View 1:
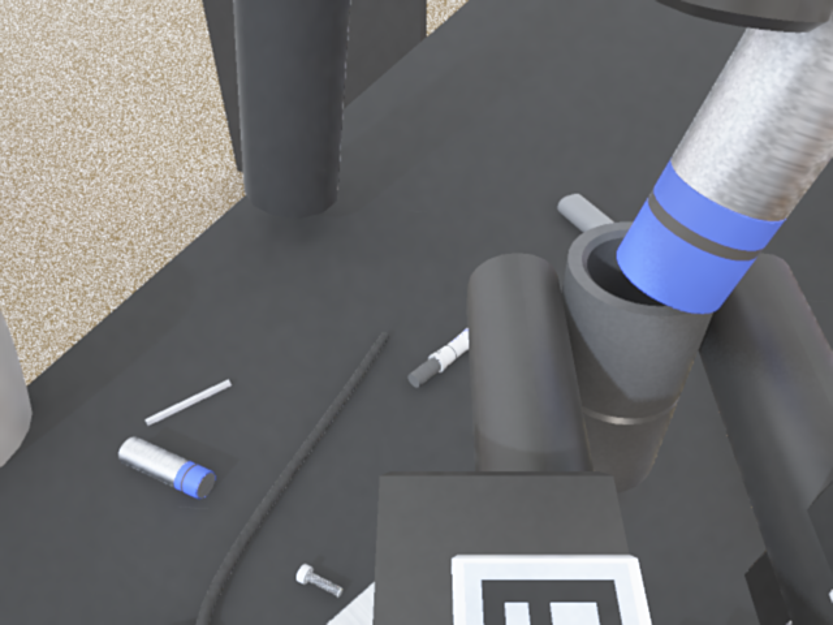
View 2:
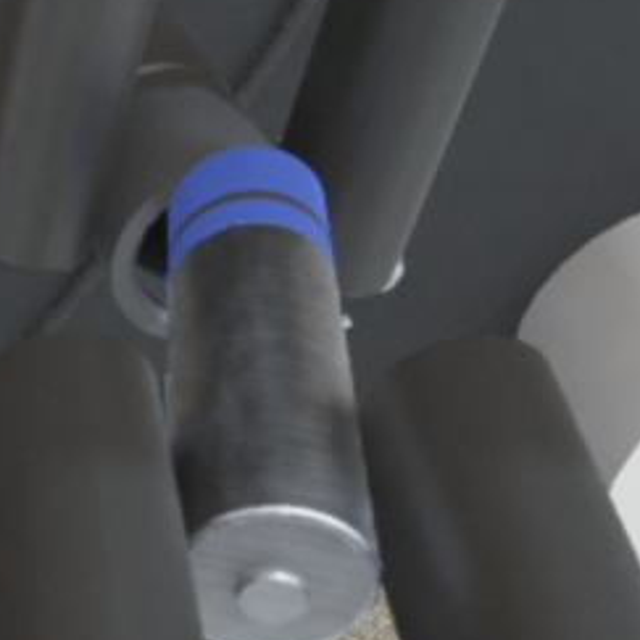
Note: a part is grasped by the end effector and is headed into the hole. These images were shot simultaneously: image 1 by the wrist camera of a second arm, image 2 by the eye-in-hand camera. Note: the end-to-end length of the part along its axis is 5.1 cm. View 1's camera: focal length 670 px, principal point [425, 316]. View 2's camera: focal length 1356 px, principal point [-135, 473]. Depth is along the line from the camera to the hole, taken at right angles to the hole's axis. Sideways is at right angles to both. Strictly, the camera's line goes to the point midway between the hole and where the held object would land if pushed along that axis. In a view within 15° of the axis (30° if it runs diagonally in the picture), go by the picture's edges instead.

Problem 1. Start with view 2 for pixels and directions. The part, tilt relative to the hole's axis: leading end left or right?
Right

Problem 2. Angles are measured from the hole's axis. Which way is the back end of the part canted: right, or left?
It's canted left.

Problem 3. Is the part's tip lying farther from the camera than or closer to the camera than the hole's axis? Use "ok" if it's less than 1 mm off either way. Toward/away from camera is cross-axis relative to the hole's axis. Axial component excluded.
Closer

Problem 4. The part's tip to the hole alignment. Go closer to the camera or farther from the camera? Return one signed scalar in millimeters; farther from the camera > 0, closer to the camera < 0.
+5.4
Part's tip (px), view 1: [667, 278]
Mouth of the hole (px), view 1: [644, 265]
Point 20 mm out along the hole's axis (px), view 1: [681, 132]
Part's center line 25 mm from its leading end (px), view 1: [789, 94]
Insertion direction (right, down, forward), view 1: [0.00, 0.74, 0.68]
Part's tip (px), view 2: [245, 212]
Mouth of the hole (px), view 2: [213, 256]
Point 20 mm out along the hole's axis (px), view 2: [283, 376]
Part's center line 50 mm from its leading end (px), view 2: [270, 588]
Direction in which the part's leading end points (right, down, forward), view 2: [0.17, -0.66, 0.74]
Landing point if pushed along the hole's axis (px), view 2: [233, 193]
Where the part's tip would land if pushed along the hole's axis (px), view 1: [660, 299]

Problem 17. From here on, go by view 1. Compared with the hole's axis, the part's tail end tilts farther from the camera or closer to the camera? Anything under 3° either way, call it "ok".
Farther

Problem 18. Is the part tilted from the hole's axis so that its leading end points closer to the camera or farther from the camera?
Closer
